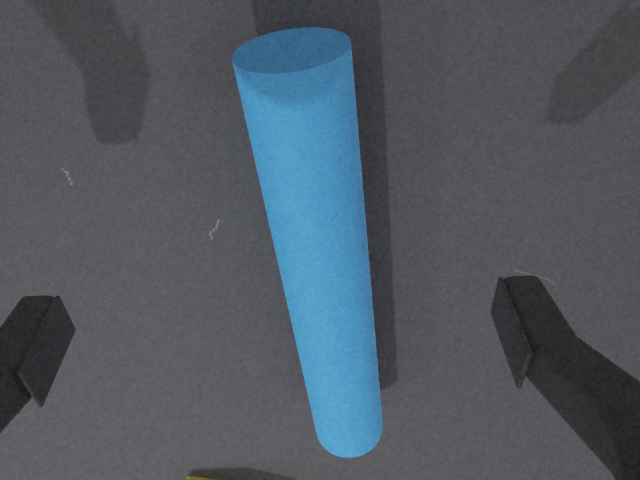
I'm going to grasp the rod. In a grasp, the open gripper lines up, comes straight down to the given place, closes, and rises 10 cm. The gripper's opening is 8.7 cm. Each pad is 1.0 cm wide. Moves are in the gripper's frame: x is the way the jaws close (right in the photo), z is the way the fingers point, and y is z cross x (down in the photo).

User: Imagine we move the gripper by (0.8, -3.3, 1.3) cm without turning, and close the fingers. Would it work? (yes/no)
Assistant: no

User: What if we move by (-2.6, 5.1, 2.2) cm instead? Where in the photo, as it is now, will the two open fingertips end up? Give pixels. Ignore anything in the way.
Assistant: (65, 379) and (358, 368)

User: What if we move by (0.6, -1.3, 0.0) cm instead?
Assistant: (77, 265) and (536, 246)

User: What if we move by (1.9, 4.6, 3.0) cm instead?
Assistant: (216, 343) and (507, 331)
